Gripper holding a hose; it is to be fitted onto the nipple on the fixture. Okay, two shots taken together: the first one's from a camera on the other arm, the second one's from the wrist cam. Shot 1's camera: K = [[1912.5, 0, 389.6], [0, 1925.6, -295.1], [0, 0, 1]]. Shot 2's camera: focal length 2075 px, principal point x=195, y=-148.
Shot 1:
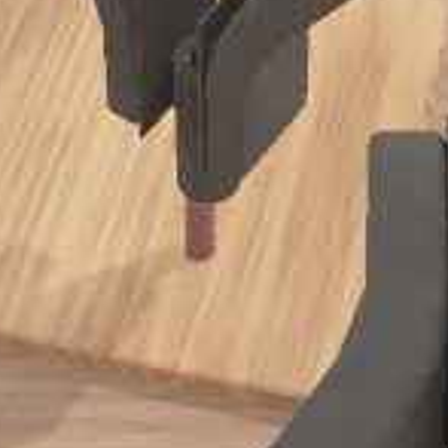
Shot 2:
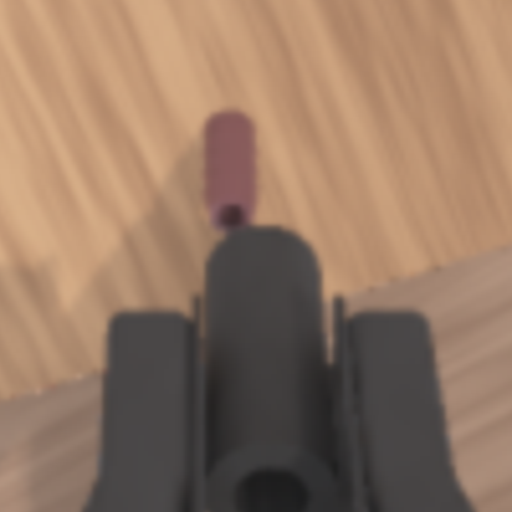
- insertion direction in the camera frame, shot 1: [-0.06, 0.78, 0.63]
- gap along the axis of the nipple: 6.5 mm
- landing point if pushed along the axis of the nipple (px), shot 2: x=260, y=225
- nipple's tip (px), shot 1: x=199, y=194
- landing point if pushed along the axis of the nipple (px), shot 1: x=209, y=206
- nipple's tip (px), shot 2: x=231, y=216
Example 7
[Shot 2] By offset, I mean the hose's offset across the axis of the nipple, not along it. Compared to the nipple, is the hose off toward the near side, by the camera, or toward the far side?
Toward the far side, 1.0 mm.
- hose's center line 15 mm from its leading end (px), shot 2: x=267, y=392
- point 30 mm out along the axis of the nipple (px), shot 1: x=198, y=59
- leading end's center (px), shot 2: x=262, y=271
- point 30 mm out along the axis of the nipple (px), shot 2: x=238, y=458
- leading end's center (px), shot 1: x=209, y=178
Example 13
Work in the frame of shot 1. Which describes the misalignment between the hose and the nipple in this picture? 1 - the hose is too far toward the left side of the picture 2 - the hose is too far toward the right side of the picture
2
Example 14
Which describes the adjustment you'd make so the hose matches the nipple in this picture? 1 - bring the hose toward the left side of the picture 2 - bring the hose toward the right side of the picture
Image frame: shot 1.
1
